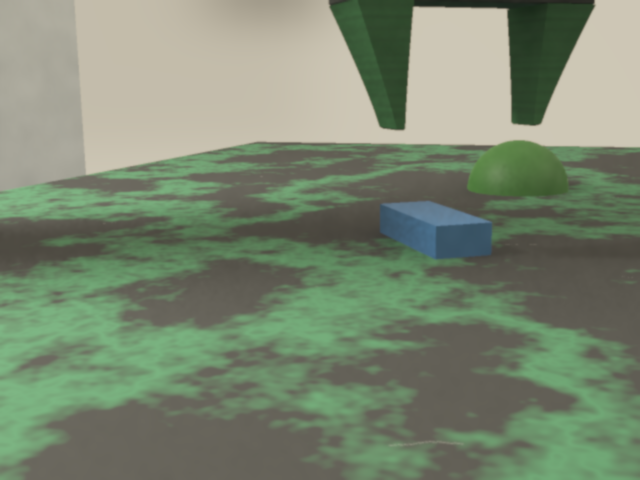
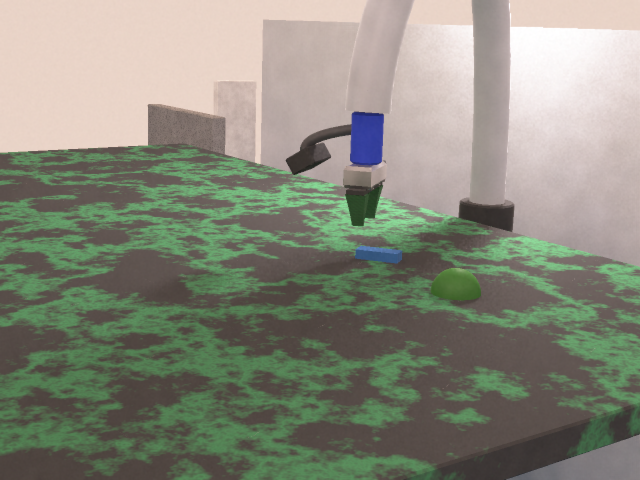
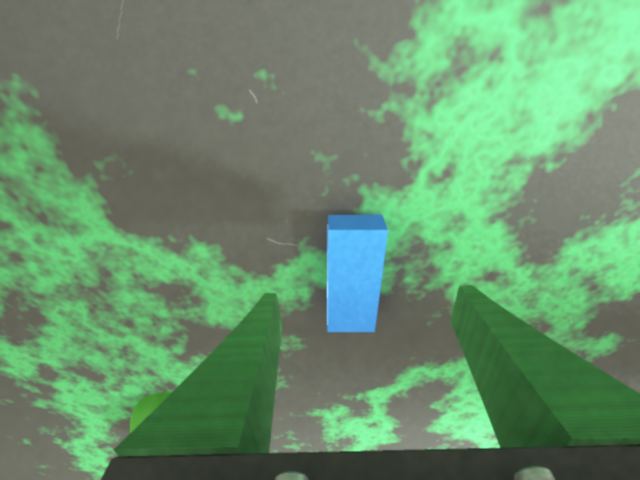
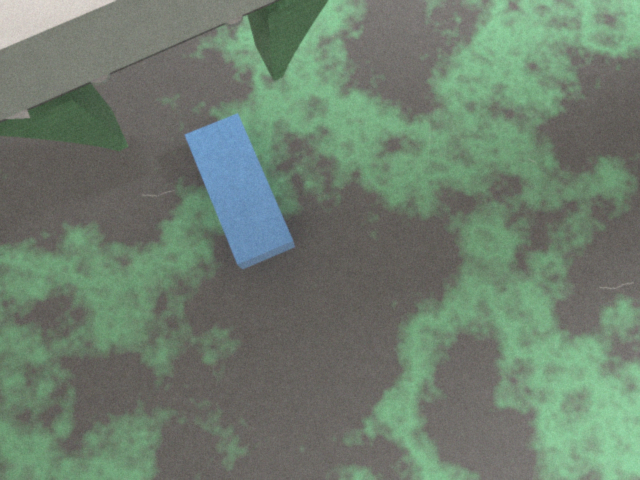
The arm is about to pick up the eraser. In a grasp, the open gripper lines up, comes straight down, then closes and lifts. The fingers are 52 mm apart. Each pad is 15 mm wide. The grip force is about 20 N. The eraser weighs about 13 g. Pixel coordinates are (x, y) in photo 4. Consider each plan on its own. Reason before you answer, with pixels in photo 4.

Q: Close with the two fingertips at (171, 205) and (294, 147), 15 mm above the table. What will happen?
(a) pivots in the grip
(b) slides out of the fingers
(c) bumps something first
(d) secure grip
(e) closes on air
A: Way in: clear.
Between the pads: nothing. They close 3 mm short of it.
Answer: e

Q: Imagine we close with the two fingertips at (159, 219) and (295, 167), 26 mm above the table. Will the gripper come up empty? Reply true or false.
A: Way in: clear.
Between the pads: nothing. They close 14 mm short of it.
Answer: true

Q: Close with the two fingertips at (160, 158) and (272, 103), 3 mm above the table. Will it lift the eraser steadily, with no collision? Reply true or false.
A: Way in: clear.
The fingers overlap it by 10 mm from their tips.
Width at the pads: 22 mm
Once gripped, the pads press on it head-on.
Weight: about 13 g
Center of mass: (240, 191), 27 mm horizontally from the middle of where it's gripped
The pads can hold that.
Answer: true

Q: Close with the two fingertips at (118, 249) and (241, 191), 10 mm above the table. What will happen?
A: Way in: a finger hits the eraser at (234, 176).
Answer: A finger hits the eraser on the way in.

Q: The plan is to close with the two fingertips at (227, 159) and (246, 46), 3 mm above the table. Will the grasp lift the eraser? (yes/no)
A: Way in: a finger hits the eraser at (238, 152).
Answer: no
